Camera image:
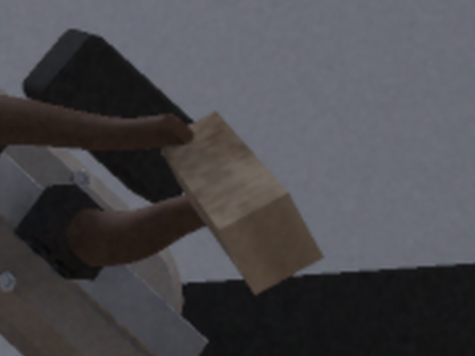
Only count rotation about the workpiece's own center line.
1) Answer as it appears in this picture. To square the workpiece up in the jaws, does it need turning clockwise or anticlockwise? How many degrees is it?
anticlockwise, 17°
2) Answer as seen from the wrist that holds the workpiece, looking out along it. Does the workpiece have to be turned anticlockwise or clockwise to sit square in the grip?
clockwise
